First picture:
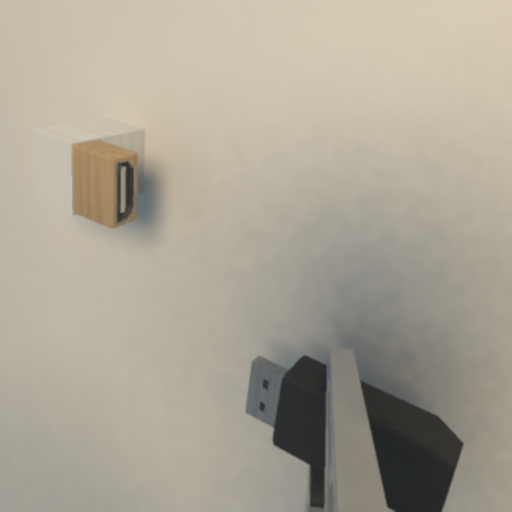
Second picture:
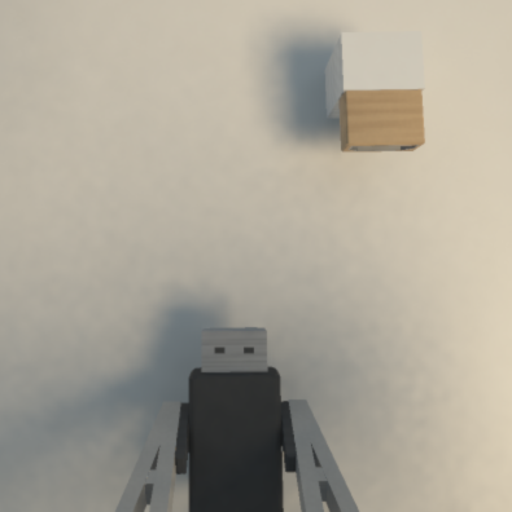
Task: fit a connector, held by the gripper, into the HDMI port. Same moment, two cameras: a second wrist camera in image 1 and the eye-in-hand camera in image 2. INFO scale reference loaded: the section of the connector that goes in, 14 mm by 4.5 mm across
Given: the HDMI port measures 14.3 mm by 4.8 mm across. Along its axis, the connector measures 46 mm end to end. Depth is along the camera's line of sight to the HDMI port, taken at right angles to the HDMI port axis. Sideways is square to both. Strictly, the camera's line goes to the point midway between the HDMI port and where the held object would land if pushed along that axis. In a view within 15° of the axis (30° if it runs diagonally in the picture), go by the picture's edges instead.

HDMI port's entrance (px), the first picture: x=125, y=191
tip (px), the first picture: x=253, y=381
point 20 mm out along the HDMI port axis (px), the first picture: x=194, y=216
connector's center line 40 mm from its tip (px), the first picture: x=422, y=466
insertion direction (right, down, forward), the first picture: [-0.88, -0.28, 0.37]
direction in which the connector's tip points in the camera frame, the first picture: [-0.88, -0.29, 0.37]
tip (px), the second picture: x=233, y=328
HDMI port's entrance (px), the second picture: x=381, y=148
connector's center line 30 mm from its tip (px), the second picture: x=235, y=473
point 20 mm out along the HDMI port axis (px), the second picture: x=386, y=236
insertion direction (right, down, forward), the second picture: [-0.01, -0.99, 0.12]
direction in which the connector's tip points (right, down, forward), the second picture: [-0.01, -0.99, 0.12]
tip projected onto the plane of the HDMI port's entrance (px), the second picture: x=231, y=150
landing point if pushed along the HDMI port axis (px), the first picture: x=122, y=316
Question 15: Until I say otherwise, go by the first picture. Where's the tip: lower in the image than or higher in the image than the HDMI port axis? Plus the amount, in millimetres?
lower, 27.2 mm
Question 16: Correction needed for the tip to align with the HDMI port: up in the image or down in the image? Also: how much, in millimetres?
up, 27.2 mm
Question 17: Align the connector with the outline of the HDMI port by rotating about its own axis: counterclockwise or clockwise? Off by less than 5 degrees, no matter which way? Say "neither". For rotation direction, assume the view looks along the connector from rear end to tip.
neither
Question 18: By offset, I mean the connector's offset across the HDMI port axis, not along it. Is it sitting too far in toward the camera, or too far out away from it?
Too far out away from it
